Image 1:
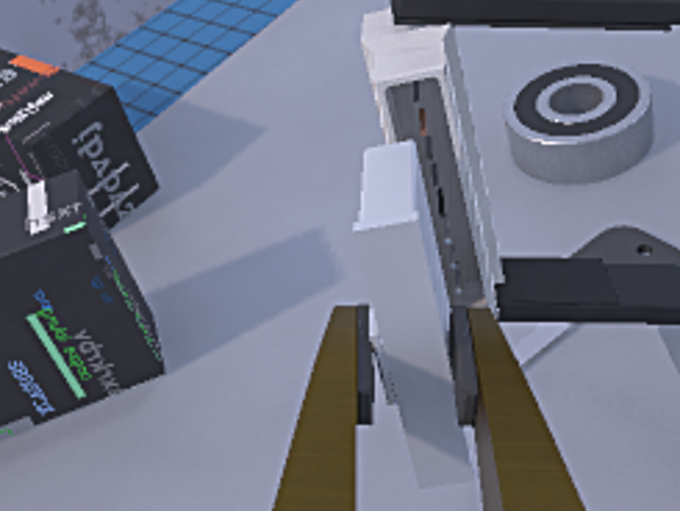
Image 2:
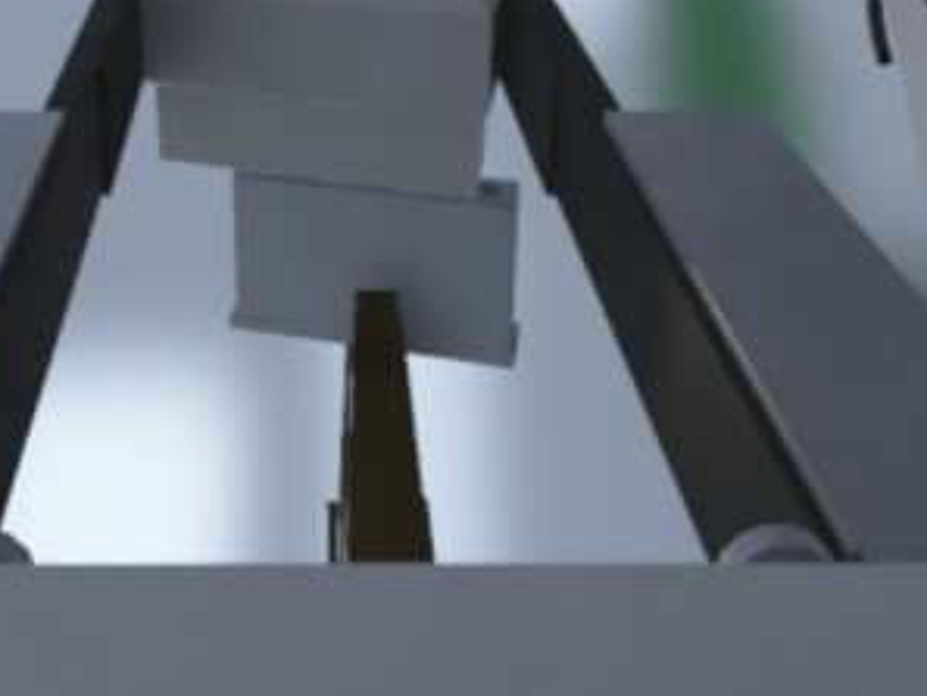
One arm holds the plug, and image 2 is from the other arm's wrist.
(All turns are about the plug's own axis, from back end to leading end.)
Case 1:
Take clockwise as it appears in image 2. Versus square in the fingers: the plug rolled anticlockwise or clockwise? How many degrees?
13.6° clockwise
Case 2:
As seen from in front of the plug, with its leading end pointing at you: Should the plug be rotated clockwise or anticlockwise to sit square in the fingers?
Anticlockwise
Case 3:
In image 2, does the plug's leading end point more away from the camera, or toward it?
Toward
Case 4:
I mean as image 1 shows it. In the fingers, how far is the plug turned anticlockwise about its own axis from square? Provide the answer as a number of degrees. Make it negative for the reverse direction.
13.6
